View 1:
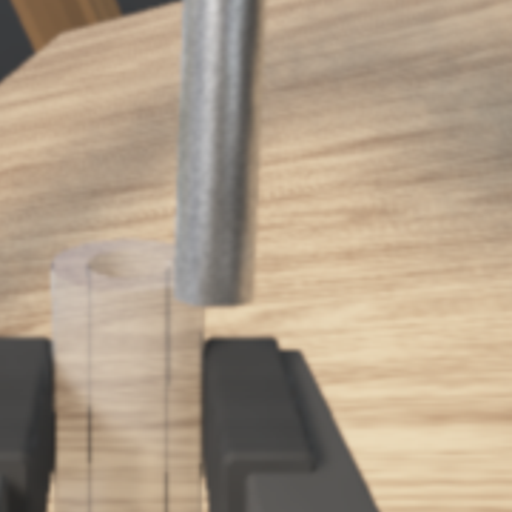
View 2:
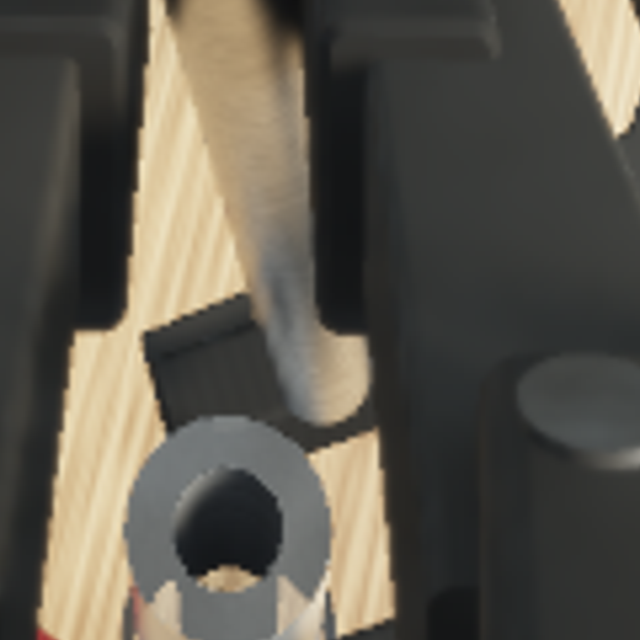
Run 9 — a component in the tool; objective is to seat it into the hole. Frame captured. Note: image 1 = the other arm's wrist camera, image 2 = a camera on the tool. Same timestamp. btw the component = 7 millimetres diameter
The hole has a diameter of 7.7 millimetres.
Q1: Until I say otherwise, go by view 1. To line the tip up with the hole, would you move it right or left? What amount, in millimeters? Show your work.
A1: Tip at [213, 296], hole at [128, 263]
Gap along the axis ≈ 0.5 mm
Pushed straight in, it lands at [213, 301]
Its miss has a component of 85.2 px right
Scale that way ≈ 11.07 px/mm
Offset = 85.2 / 11.07 = 7.7 mm
=> left, 7.7 mm
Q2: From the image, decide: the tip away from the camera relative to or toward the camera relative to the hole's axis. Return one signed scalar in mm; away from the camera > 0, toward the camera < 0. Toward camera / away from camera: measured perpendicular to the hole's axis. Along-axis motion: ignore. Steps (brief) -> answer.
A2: View 1: tip at [213, 296], hole at [128, 263]
View 2: tip at [321, 371], hole at [227, 528]
Let g be the gap along the axis, d the offset away from view 1's camera, and s the offset to the right in view 1
s ≈ 7.7 mm
In view 1 it looks -2.8 mm out along the axis: 0.94 g + 0.33 d - 0.01 s = -2.8
In view 2 it looks 6.9 mm across the axis (right is positive): -0.96 d - 0.28 s = 6.9
Solving: g = 0.4 mm, d = -9.4 mm
=> -9.4
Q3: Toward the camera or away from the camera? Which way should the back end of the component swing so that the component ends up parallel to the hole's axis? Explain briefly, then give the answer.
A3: If it were straight, the component would be seen about 69° from end-on
It's seen about 75° from end-on
Its back end leans 75 - 69 = 6° away from the camera, so its tip points toward the camera
=> toward
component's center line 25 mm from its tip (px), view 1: [224, 5]
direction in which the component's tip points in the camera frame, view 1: [-0.03, 1.00, 0.09]
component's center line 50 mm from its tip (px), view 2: [258, 102]
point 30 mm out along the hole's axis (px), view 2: [226, 403]
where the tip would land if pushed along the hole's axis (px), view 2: [321, 373]
